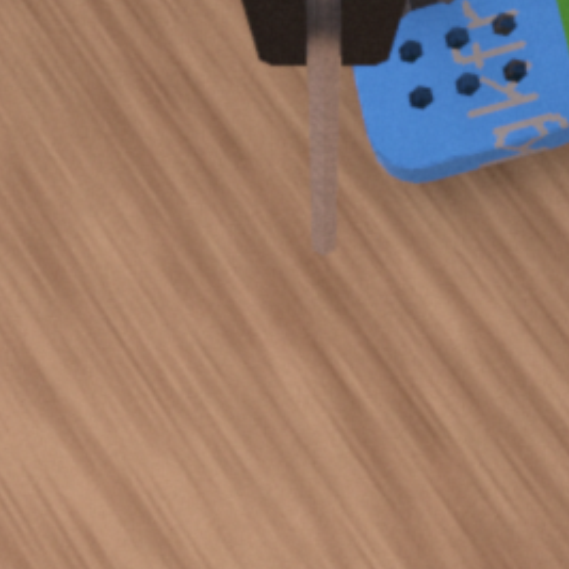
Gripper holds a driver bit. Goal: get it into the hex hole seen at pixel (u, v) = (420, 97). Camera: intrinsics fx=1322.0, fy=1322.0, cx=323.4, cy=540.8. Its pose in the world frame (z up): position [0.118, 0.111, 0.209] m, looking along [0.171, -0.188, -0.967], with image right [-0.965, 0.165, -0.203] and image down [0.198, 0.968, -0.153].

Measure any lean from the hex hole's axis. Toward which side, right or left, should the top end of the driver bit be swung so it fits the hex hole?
left

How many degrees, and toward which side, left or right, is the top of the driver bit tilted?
12 degrees, right

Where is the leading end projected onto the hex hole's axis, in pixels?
(395, 5)

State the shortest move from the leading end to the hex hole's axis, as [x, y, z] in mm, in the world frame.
[-14.3, -28.7, 0.0]

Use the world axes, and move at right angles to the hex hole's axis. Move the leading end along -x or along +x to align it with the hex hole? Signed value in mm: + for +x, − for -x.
-14.3

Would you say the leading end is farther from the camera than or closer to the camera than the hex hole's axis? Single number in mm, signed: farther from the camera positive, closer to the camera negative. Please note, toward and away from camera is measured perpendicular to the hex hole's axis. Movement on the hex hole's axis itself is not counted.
-25.9

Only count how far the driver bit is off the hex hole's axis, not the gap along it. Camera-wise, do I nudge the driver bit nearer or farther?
farther

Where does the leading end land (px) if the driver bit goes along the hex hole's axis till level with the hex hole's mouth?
(358, 307)

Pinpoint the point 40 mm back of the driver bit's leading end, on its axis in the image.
(323, 66)

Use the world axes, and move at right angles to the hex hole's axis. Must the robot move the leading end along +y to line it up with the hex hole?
no

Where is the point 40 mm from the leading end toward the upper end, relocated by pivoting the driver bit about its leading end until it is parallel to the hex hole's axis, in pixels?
(238, 86)

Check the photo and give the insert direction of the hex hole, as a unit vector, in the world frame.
[0.00, 0.00, -1.00]

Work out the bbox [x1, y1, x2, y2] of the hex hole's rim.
[408, 85, 433, 109]

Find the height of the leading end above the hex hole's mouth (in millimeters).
24.1 mm

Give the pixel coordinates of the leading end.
(323, 243)
